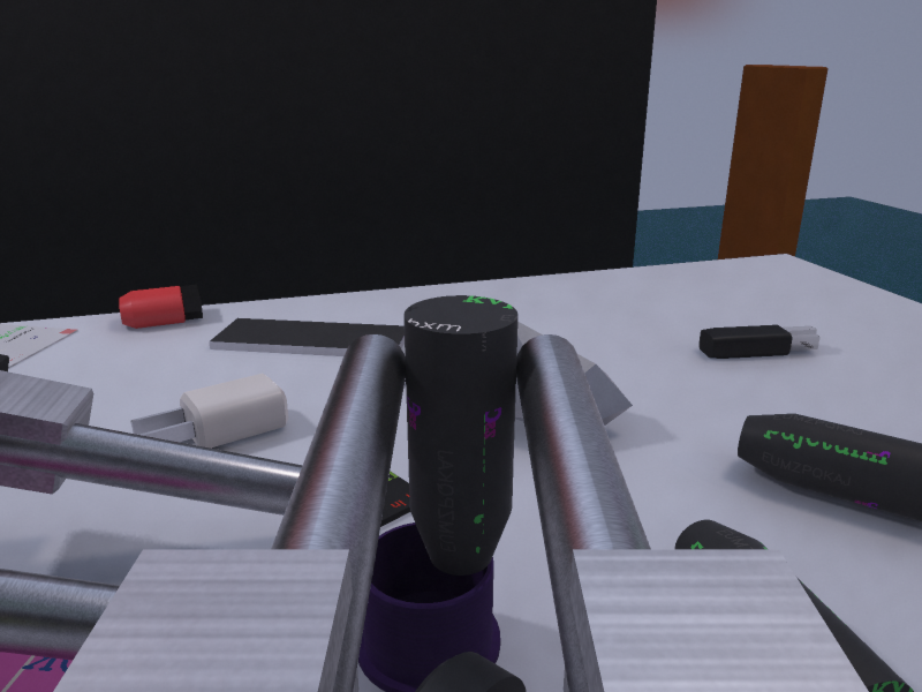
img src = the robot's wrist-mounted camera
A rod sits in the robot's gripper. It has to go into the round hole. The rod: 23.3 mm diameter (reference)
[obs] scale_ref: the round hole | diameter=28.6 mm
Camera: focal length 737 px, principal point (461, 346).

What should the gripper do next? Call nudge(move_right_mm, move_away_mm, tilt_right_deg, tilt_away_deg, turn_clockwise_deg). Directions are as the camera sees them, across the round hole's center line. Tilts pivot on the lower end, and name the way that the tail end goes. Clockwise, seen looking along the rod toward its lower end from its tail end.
nudge(-8.0, -1.6, 0, 0, 0)
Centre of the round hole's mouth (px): (426, 560)
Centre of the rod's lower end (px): (460, 554)
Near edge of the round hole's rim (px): (425, 603)
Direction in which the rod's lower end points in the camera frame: [0.00, 0.93, 0.38]

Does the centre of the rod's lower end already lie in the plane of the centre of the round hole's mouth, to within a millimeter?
Yes
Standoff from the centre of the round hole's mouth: 0.2 mm
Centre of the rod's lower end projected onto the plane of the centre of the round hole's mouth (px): (460, 555)
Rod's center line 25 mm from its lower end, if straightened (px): (460, 462)
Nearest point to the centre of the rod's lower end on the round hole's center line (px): (426, 559)
